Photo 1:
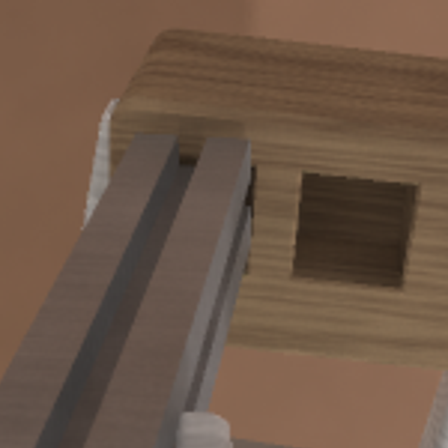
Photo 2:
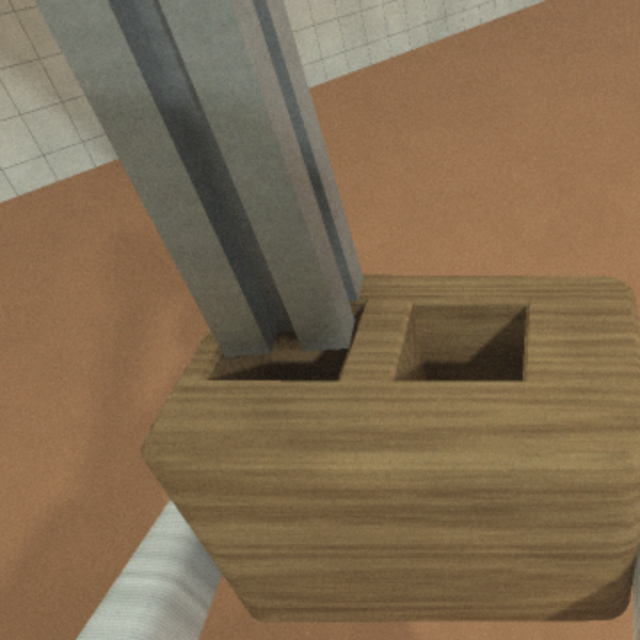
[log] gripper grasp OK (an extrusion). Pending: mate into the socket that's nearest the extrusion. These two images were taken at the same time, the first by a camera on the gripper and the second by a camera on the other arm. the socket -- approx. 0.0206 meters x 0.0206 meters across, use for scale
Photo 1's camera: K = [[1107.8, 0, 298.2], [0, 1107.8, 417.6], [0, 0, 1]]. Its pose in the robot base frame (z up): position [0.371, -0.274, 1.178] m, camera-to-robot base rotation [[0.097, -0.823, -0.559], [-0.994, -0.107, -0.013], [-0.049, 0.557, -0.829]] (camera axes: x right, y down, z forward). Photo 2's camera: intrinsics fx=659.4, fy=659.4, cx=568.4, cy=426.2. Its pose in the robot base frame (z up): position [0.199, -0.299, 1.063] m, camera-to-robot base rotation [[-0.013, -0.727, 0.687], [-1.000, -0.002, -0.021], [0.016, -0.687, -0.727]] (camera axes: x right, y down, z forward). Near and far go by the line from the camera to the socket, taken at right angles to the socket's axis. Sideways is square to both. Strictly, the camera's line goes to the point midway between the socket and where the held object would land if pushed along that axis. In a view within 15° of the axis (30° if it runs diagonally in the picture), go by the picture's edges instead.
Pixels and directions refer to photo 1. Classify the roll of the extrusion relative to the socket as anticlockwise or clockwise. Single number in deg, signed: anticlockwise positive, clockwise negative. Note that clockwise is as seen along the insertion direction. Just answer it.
4
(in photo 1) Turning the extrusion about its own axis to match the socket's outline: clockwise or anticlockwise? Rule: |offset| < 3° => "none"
Clockwise
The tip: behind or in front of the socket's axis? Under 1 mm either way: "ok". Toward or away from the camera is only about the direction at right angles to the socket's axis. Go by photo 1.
In front
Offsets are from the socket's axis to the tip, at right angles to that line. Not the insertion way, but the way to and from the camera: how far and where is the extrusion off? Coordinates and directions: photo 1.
5 mm too close to the camera
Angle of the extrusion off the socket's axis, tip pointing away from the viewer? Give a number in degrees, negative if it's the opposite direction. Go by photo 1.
-2
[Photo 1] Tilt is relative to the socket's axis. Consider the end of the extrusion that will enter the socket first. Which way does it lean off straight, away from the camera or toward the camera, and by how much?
Toward the camera, 2°
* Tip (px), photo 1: (194, 189)
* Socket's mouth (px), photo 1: (192, 215)
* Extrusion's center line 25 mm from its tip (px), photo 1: (170, 253)
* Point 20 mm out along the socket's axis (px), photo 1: (177, 263)
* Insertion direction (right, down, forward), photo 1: [0.05, -0.55, 0.83]
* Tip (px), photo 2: (298, 314)
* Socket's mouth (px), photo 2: (289, 336)
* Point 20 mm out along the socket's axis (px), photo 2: (249, 229)
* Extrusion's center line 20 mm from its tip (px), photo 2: (256, 208)
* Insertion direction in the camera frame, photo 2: [-0.02, 0.69, 0.72]
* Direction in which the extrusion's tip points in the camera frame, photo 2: [0.01, 0.67, 0.74]
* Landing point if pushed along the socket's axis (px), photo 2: (299, 317)
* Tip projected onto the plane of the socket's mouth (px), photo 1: (195, 188)
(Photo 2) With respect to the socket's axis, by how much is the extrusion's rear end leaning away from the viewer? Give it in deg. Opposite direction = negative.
-1
